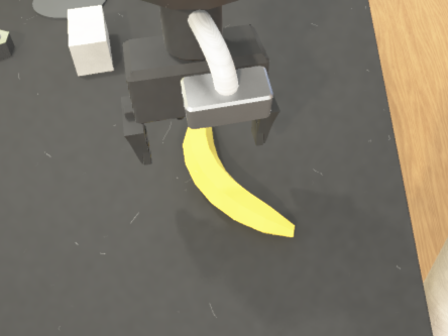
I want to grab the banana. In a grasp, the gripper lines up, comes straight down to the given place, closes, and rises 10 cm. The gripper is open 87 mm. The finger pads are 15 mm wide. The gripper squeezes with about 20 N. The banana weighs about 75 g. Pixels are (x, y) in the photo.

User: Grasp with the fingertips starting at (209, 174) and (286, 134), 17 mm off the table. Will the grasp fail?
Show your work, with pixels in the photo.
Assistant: Way in: a finger hits the banana at (203, 170).
Answer: Yes.
